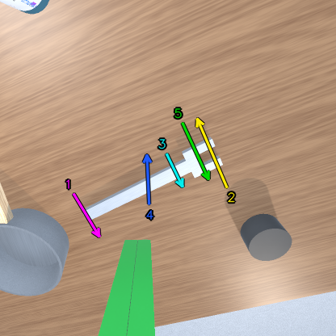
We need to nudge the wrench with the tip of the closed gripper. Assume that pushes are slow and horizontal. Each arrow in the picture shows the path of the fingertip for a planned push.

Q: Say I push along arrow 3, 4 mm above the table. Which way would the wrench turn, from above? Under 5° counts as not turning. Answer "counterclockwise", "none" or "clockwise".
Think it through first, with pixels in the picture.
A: The push goes from (166, 154) to (182, 186).
In the picture, it goes mostly down.
The center of mass is at (152, 182).
The push's line passes right of the center of mass.
Pushing down, right of the center of mass, turns it clockwise.
Answer: clockwise
